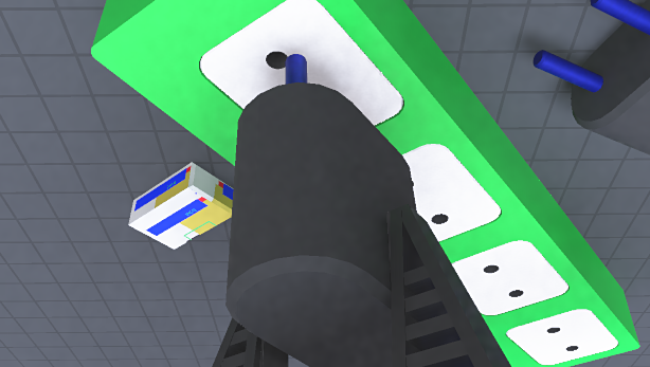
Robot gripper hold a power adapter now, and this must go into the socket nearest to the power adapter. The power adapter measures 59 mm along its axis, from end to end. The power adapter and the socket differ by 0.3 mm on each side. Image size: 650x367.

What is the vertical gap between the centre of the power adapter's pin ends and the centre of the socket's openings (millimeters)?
5 mm

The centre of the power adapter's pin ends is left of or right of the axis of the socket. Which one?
right

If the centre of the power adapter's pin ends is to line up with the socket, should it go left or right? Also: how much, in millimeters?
left, 4 mm

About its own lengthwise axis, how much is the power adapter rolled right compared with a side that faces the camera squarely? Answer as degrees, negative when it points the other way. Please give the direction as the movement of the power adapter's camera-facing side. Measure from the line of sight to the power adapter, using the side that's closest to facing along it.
-34

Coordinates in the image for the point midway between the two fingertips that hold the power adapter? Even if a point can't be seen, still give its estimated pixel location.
[335, 245]

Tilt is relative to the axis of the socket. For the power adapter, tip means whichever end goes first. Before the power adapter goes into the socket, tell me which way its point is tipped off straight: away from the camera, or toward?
Away

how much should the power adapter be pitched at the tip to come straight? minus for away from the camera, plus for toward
+4°

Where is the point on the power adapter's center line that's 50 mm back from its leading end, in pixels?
[334, 283]

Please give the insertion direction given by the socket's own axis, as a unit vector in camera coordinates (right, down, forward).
[-0.01, -0.81, 0.59]

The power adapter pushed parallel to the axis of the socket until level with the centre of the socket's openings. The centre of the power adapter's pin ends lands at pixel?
[324, 74]

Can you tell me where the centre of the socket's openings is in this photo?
[304, 87]

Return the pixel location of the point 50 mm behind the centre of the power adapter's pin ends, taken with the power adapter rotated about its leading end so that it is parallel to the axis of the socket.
[323, 294]

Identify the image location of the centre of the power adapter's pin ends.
[324, 89]

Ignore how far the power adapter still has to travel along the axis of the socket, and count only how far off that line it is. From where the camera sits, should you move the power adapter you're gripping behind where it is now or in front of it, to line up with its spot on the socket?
Behind

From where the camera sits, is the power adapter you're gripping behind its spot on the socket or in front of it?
In front

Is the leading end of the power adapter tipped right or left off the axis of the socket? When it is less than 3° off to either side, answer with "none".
none

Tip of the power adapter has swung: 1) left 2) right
1

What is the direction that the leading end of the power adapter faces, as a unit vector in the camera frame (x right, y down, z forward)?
[-0.05, -0.77, 0.64]
